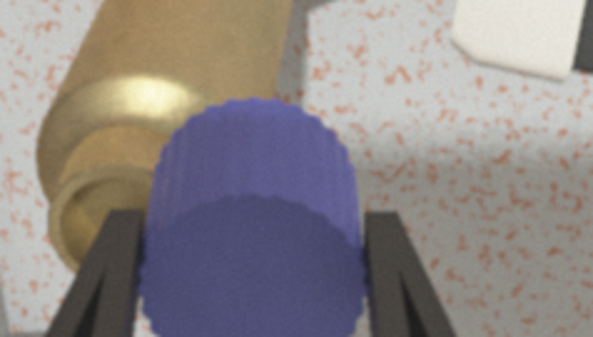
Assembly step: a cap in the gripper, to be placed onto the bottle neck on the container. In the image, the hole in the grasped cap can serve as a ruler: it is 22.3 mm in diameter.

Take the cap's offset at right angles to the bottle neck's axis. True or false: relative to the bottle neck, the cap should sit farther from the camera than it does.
True

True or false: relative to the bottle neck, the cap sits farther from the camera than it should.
False

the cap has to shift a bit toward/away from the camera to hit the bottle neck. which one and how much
away, 13.6 mm

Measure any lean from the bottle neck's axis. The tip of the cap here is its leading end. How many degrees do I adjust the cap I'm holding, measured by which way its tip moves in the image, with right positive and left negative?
6°

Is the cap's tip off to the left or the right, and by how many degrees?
The left, 6°

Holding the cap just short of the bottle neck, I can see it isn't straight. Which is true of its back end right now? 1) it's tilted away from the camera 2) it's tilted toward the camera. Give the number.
2

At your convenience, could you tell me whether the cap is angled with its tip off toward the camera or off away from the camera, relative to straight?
Away

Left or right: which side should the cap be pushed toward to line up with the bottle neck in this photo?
left

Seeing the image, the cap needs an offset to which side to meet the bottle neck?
The left

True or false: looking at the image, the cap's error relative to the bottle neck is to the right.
True
